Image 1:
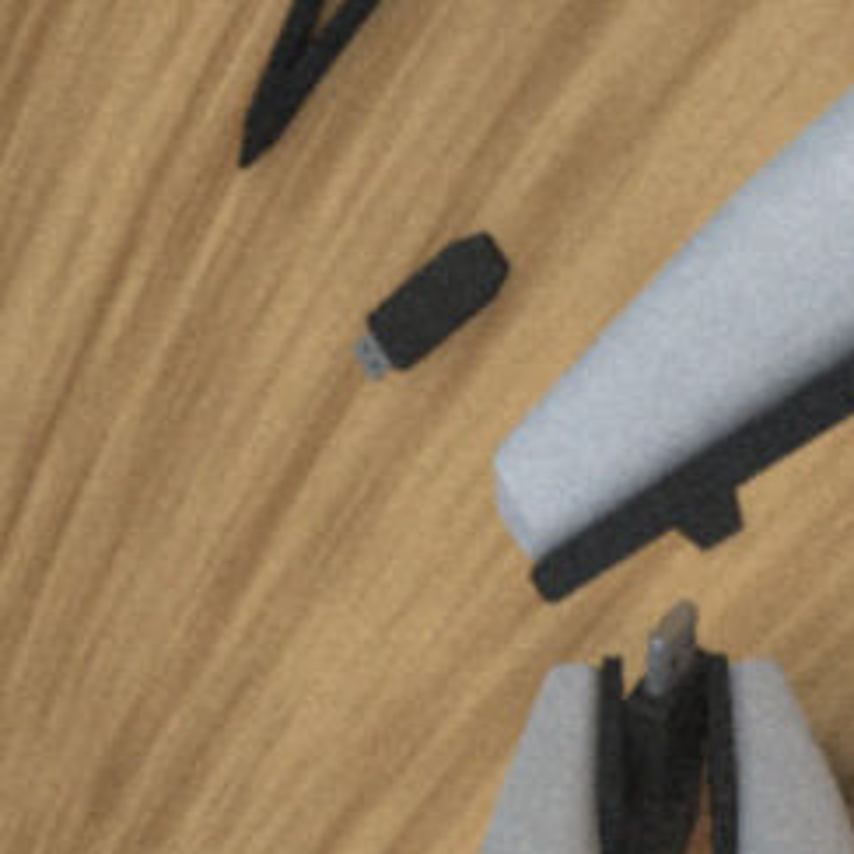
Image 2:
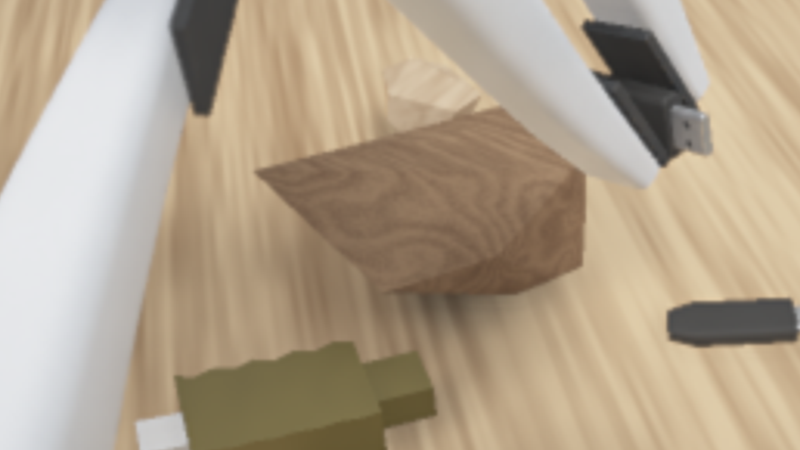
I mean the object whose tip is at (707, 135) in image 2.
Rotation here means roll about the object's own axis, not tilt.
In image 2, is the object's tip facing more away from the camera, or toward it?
toward
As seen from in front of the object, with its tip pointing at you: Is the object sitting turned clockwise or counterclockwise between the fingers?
clockwise
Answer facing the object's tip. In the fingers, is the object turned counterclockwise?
no
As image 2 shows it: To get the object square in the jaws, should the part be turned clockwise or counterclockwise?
counterclockwise
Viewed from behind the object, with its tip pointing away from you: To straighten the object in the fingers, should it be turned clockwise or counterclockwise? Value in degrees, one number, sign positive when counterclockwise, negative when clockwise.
-28
